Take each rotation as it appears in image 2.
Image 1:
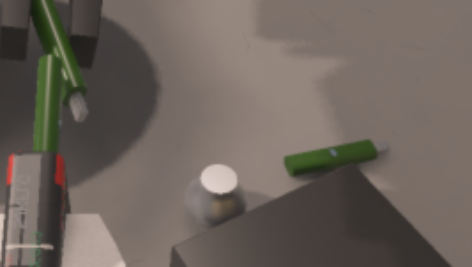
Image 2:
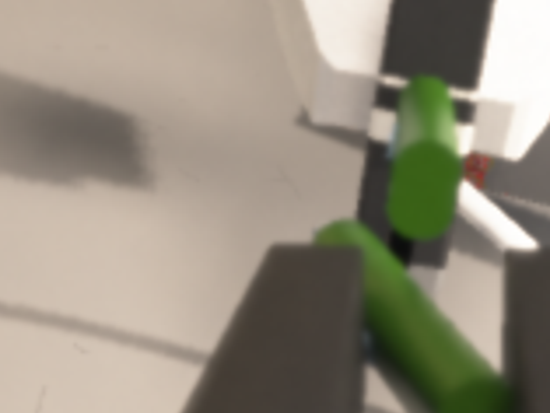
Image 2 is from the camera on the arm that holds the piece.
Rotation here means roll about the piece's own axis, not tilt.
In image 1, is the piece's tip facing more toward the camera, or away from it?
toward
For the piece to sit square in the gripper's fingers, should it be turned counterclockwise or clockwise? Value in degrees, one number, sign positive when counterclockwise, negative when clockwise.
-13
